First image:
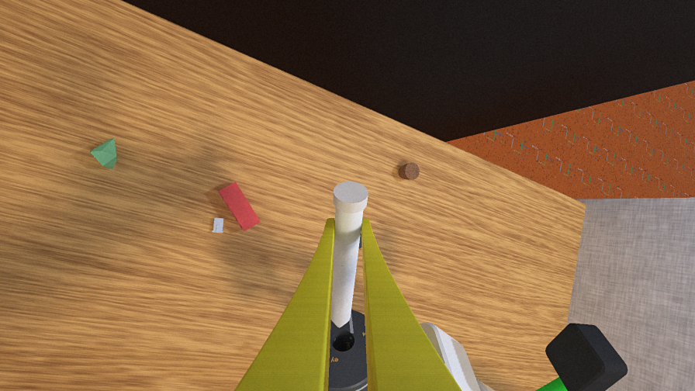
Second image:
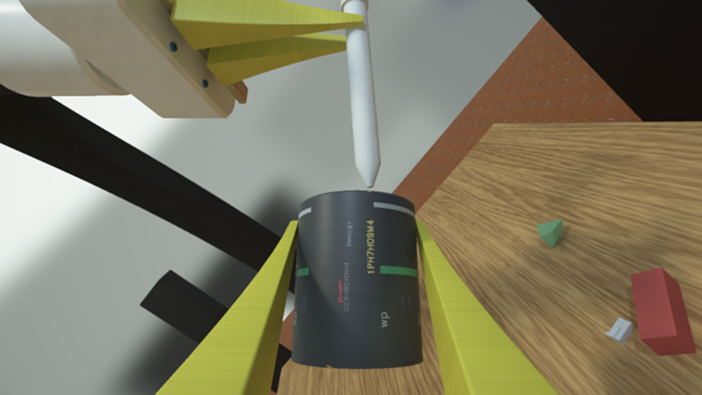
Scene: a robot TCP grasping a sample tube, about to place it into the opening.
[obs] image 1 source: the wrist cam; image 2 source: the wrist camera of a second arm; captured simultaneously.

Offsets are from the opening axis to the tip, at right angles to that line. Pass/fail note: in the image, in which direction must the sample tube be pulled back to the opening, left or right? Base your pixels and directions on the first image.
Right

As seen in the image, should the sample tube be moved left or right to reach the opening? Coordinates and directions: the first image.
Right

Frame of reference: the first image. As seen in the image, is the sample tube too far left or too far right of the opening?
Too far left

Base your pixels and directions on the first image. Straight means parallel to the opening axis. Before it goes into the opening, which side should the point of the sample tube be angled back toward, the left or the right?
It should be angled back toward the right.

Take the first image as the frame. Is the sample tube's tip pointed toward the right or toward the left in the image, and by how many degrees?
Toward the left, 6°

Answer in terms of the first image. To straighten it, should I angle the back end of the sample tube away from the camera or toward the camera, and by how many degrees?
Away from the camera, 4 degrees

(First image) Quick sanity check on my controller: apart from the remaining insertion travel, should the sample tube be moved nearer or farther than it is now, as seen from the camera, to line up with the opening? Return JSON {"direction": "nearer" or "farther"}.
{"direction": "nearer"}
